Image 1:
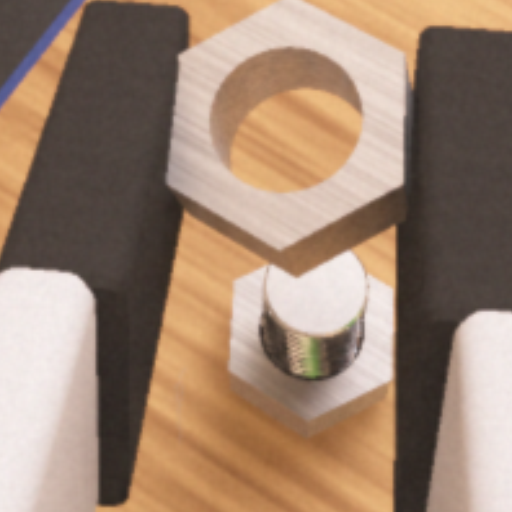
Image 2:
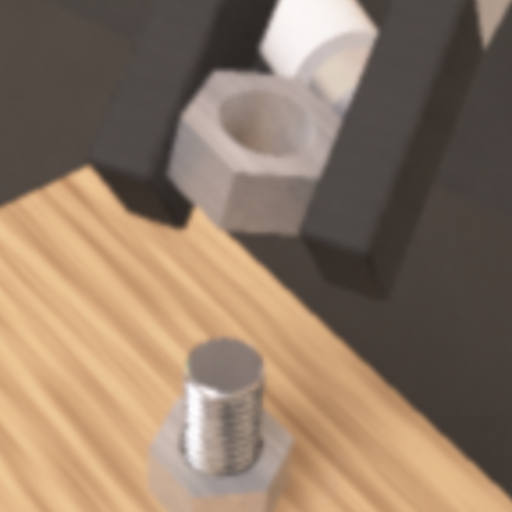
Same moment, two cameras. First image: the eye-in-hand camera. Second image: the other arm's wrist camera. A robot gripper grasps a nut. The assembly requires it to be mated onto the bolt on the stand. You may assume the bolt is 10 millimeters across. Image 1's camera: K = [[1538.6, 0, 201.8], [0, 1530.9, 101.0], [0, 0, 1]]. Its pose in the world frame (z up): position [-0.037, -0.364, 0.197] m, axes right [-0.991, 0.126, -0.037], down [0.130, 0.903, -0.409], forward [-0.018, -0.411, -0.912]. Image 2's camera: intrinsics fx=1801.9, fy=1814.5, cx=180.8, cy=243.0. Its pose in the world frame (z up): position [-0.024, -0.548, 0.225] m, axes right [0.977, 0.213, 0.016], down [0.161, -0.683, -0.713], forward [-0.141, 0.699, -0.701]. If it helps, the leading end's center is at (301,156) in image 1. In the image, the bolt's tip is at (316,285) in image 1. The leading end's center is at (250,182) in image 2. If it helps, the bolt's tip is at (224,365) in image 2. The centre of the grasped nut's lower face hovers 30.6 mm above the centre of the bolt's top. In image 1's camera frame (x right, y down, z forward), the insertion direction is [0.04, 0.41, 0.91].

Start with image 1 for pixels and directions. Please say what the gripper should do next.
Swing the nut's rear end 8° right and 5° farther from the camera, pivoting on its leading end. Shift the nut 2 mm right. Then slide it straight on.
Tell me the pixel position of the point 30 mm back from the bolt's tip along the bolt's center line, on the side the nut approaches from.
(328,163)
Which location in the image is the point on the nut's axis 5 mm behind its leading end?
(292,134)
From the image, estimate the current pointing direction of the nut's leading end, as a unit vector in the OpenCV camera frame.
[0.19, 0.34, 0.92]
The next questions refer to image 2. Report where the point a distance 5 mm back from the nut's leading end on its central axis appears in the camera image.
(260,147)
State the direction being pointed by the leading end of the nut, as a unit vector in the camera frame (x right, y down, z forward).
[-0.18, 0.71, 0.68]
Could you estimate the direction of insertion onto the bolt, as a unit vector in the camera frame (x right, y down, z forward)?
[-0.02, 0.71, 0.70]
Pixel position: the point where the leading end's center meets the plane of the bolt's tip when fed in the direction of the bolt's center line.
(239,371)
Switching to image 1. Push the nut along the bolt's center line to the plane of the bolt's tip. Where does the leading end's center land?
(294,282)
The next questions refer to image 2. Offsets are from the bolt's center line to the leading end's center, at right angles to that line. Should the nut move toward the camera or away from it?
away
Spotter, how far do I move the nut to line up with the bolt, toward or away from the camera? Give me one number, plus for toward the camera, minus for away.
-1 mm
